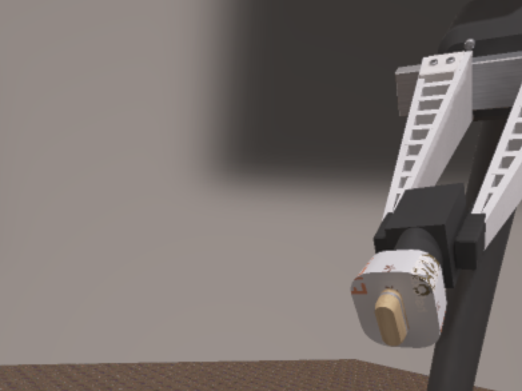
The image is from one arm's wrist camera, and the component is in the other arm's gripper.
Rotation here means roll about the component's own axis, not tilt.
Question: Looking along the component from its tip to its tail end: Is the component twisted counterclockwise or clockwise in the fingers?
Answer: Counterclockwise
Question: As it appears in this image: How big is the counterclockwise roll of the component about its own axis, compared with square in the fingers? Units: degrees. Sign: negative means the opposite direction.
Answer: 6
